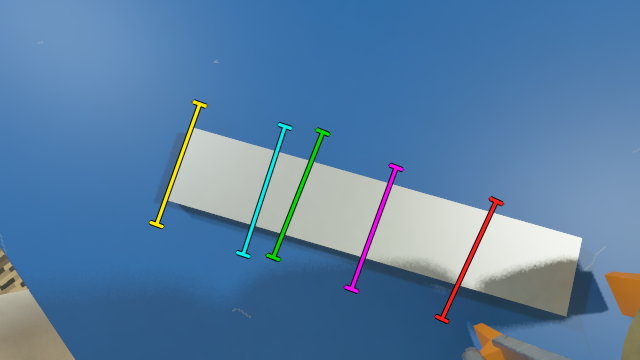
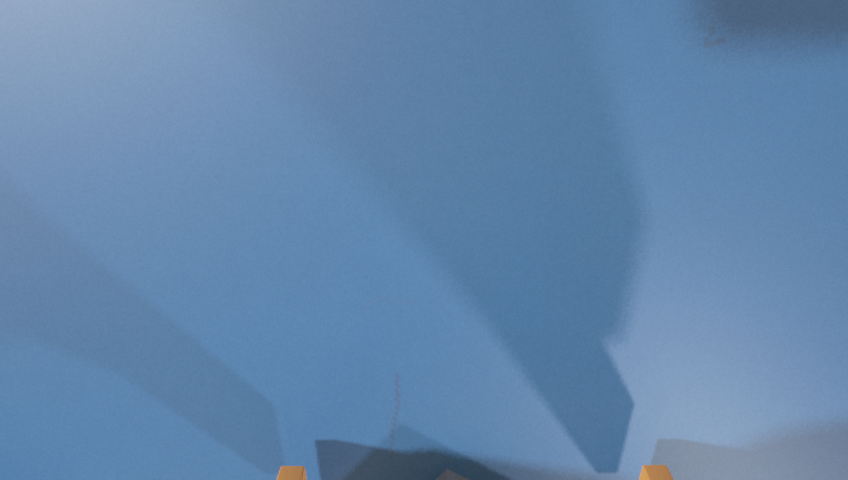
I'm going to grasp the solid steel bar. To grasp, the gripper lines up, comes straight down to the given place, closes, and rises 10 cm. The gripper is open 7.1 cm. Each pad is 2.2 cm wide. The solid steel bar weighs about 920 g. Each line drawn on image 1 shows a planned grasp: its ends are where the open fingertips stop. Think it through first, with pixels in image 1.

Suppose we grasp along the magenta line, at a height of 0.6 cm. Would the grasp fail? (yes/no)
Open fingertips: [351, 289] and [396, 167]
Way in: clear.
The fingers overlap it by 0.7 cm from their tips.
Width at the pads: 4.3 cm
Once gripped, the pads press on it head-on.
Weight: about 920 g
Center of mass: [371, 219], 0.3 cm horizontally from the middle of where it's gripped
The pads can hold that.
Answer: no
